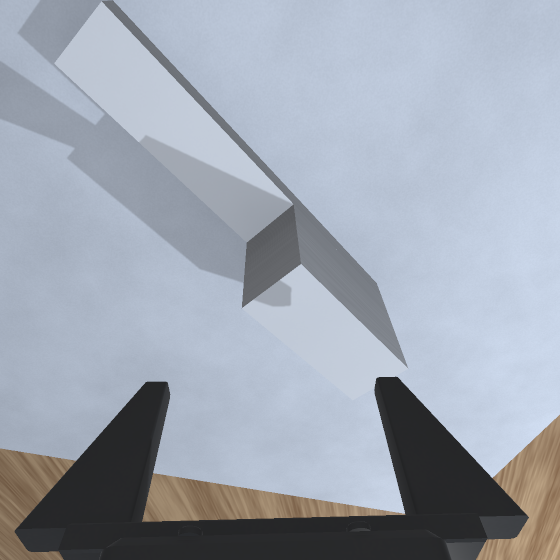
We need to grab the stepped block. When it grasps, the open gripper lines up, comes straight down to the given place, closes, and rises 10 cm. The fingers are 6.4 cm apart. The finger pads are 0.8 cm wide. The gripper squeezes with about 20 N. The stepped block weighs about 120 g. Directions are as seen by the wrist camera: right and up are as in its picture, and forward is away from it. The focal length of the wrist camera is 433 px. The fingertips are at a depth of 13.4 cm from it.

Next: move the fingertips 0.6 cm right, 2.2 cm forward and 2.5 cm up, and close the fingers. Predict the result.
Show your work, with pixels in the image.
Open fingertips: (201, 304) and (378, 301)
Their height above the table: 5.2 cm
Way in: clear.
The fingers overlap it by 0.6 cm from their tips.
They meet a corner or a slope.
That's too steep for friction to hold.
Answer: It slips out of the fingers as they lift.
